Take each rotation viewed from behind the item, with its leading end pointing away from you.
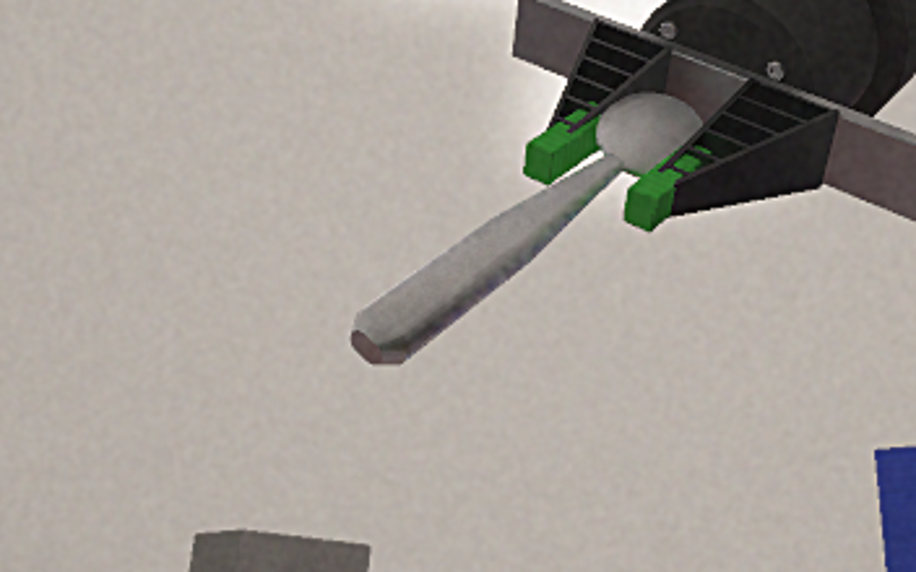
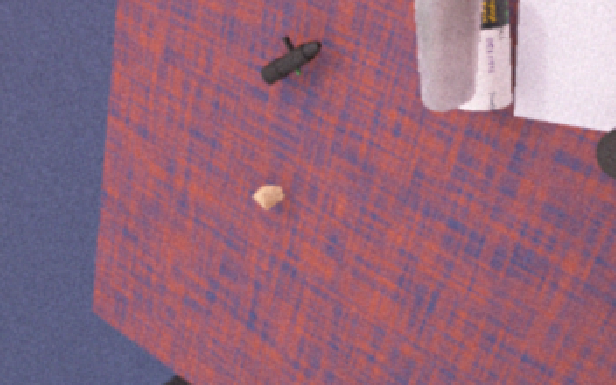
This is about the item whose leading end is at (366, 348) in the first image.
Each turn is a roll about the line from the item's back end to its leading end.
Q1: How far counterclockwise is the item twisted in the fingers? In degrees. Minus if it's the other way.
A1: 19
